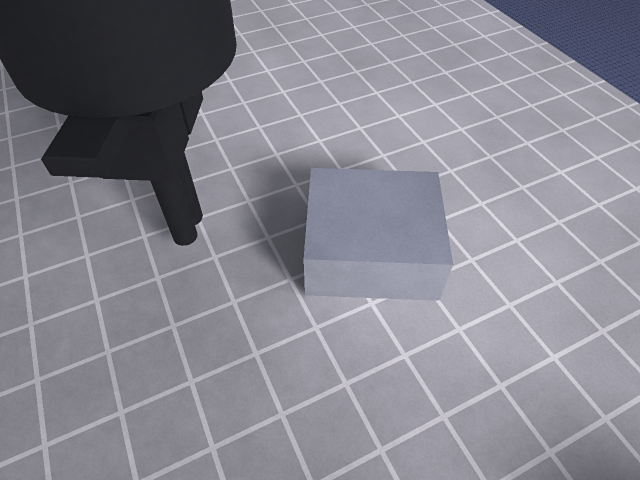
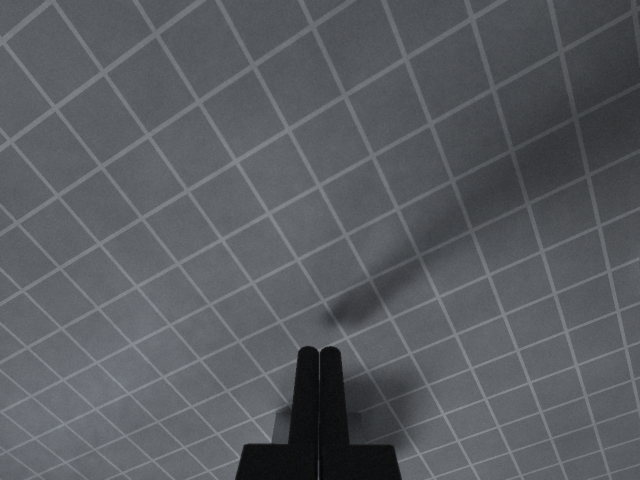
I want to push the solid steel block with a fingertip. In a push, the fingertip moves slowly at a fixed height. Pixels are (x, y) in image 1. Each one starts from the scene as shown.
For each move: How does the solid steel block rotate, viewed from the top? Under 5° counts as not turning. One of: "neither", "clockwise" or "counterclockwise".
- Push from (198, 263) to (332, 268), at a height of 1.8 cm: counterclockwise
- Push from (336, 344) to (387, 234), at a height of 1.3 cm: counterclockwise
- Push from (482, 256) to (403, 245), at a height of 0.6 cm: neither
